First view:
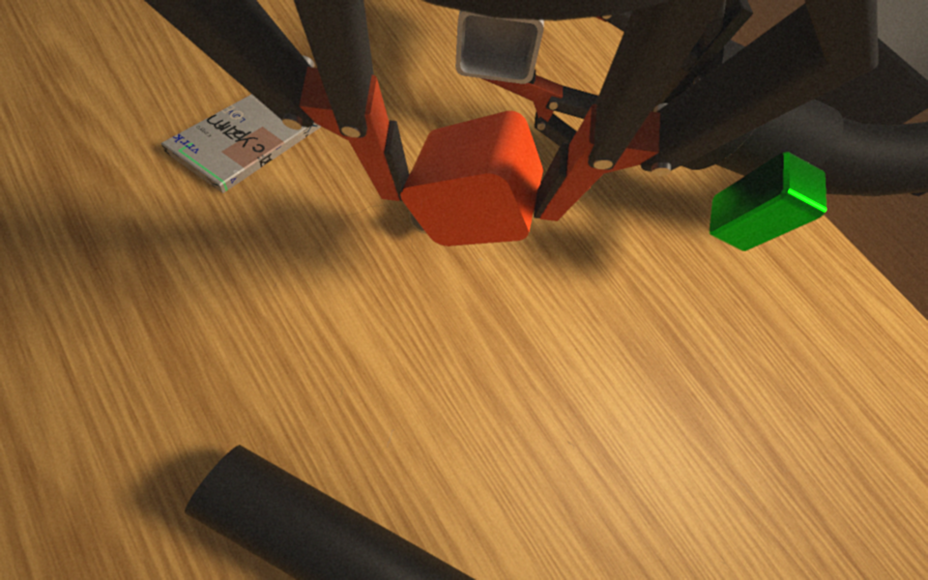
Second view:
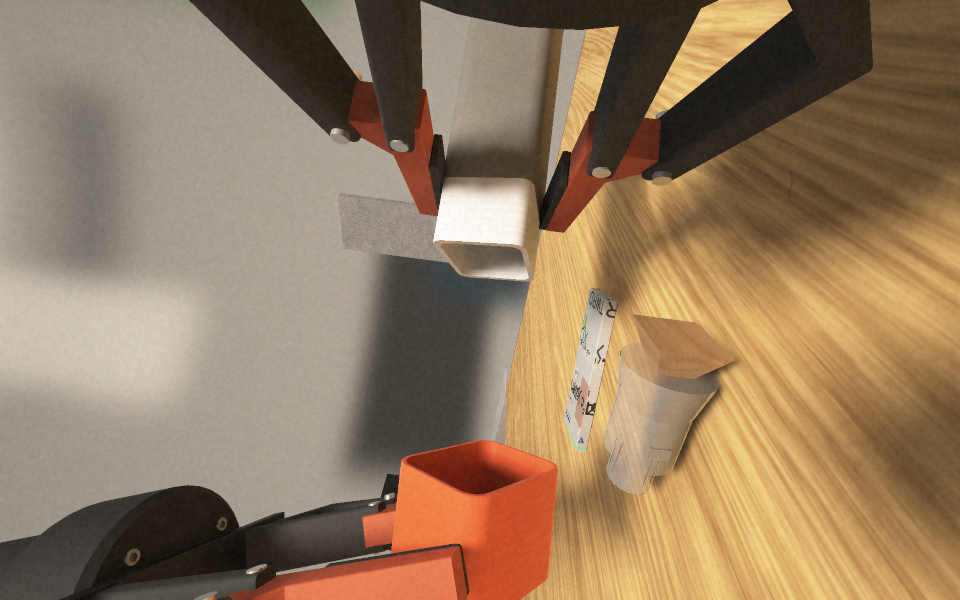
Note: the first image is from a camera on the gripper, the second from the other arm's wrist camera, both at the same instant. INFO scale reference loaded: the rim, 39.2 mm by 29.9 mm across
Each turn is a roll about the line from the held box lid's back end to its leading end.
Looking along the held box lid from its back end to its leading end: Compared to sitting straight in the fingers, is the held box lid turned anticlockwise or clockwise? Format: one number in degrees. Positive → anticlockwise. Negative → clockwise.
29
